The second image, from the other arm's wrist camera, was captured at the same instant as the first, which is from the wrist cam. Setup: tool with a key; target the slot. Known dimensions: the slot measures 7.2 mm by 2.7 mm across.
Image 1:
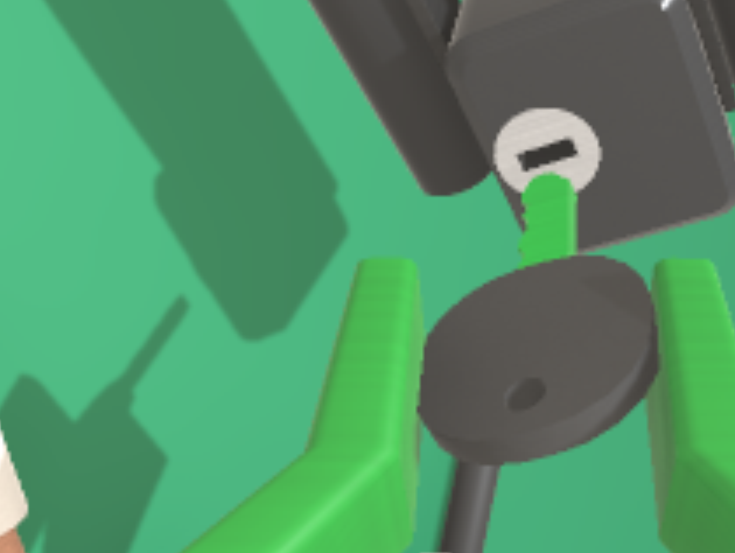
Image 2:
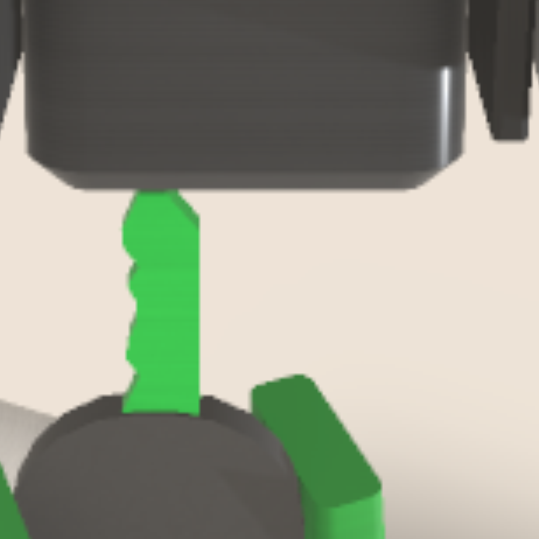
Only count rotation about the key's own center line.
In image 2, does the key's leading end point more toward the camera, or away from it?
toward
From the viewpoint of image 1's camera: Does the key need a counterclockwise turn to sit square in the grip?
no
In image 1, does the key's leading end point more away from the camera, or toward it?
away
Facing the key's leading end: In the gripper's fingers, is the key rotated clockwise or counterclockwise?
clockwise
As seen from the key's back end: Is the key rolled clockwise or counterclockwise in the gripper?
counterclockwise
